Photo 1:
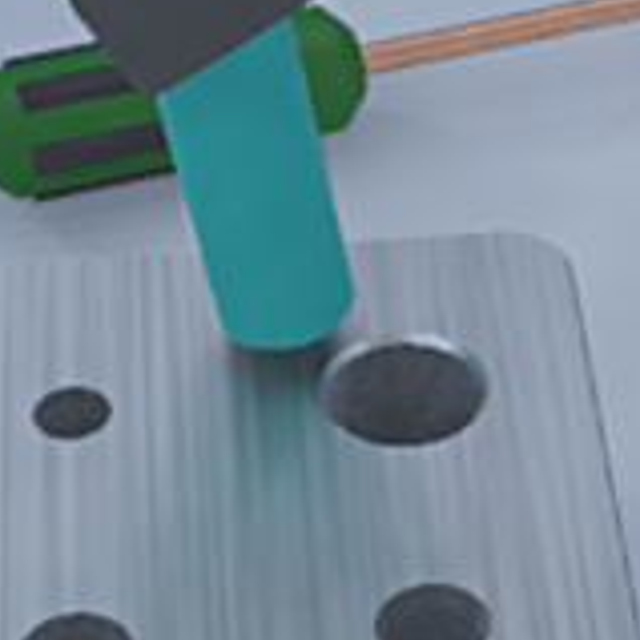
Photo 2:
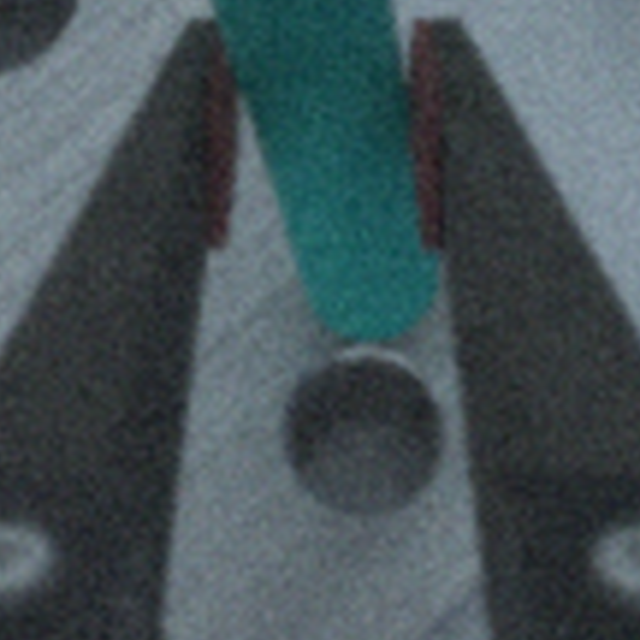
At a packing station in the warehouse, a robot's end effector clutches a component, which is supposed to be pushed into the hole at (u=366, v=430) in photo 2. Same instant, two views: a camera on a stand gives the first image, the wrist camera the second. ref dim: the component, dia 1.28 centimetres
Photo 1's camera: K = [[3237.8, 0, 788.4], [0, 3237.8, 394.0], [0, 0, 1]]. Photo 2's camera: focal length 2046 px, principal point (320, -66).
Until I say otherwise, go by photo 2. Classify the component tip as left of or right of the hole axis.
right

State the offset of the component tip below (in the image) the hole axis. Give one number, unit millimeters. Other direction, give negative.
-14

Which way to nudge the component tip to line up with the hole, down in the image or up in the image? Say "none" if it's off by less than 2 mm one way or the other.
down

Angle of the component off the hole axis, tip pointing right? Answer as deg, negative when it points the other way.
5

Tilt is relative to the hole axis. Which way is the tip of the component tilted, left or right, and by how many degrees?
Right, 5 degrees

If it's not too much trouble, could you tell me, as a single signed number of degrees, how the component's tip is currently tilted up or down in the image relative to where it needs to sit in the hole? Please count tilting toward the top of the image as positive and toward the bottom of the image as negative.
-6°

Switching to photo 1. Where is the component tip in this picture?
(286, 301)

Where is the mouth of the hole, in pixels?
(404, 388)

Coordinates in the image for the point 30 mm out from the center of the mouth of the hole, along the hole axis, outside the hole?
(395, 129)

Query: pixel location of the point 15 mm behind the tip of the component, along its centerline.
(254, 177)

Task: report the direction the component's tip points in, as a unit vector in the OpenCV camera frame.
[0.09, 0.72, 0.69]

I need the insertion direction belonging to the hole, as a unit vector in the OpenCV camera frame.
[-0.06, 0.74, 0.68]

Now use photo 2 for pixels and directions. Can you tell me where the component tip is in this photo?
(371, 276)

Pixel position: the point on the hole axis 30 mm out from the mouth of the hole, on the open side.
(362, 350)

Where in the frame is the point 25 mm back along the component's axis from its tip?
(343, 161)

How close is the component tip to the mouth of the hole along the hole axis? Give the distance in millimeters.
3 mm

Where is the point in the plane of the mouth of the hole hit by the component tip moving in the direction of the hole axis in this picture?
(372, 285)

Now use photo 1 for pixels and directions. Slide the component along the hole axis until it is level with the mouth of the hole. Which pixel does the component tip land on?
(288, 328)

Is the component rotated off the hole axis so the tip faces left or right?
right

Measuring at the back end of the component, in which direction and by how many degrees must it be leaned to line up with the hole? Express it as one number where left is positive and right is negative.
-8°
